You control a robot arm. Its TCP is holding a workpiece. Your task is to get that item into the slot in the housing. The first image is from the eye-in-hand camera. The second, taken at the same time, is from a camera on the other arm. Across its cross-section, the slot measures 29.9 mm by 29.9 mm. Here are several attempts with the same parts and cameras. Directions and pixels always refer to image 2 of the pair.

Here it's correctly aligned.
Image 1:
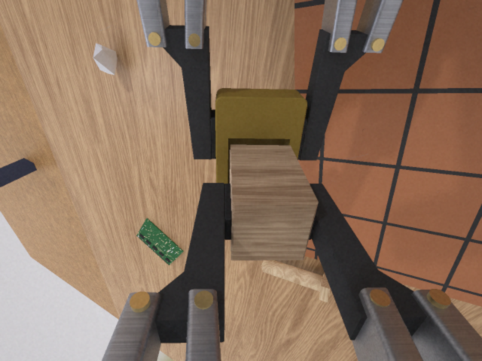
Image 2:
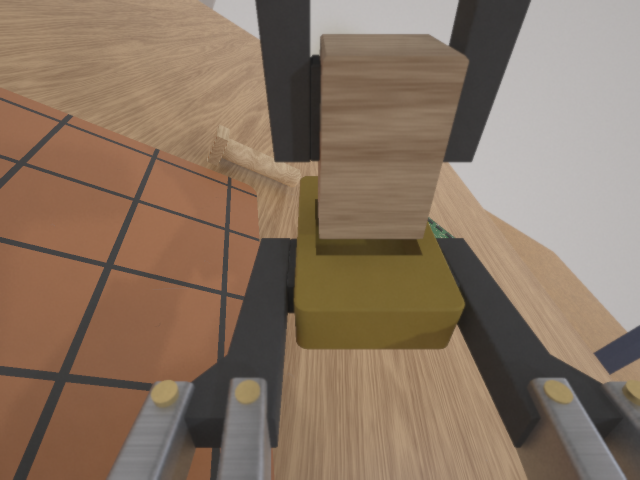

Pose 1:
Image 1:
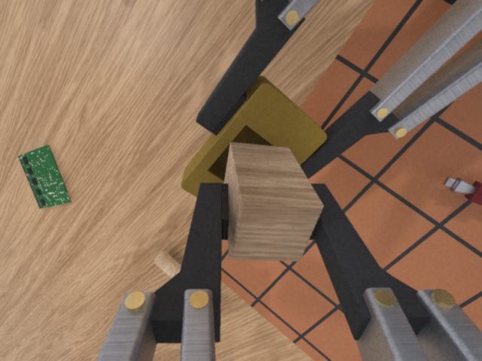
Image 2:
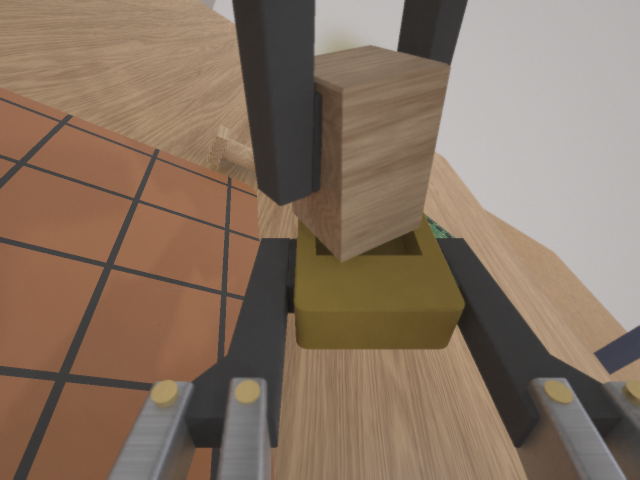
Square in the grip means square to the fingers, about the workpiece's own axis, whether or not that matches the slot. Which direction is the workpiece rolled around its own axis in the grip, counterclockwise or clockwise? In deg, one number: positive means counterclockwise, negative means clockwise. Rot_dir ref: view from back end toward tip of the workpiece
-7

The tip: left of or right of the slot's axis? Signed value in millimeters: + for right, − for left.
-3.0

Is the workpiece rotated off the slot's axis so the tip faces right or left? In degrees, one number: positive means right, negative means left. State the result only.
3

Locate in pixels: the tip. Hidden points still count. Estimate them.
(353, 221)

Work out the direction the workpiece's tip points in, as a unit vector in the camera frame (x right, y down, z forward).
[0.05, 0.76, 0.65]

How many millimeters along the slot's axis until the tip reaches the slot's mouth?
1.0 mm

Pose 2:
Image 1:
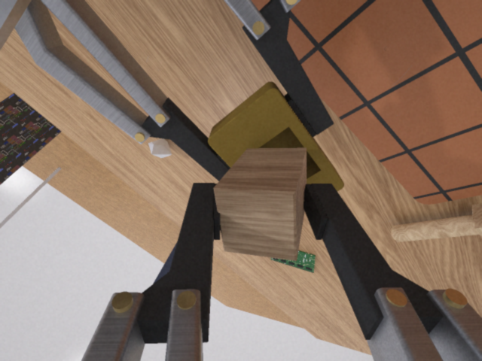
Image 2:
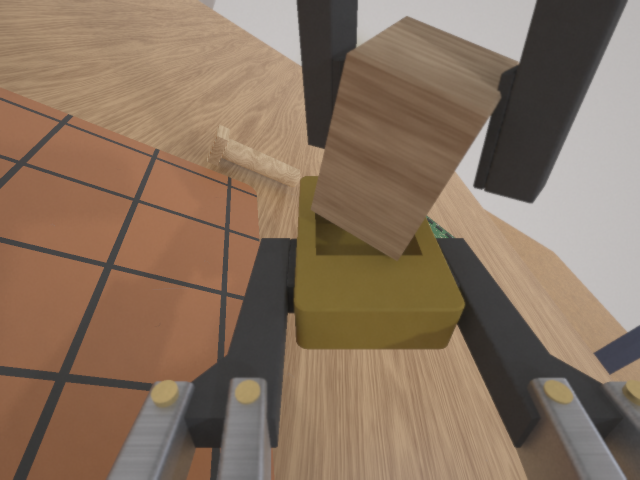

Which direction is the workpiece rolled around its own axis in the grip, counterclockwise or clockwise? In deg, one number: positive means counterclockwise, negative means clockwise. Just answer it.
8

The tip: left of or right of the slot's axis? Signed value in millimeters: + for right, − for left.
2.6

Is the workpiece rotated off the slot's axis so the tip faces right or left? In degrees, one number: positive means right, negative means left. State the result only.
-12

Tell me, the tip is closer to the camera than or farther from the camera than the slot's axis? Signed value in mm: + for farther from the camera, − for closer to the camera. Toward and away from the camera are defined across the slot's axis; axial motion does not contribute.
0.6

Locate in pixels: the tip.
(373, 208)

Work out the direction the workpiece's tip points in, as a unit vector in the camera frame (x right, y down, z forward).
[-0.16, 0.60, 0.79]

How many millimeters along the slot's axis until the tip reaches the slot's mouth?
5.9 mm
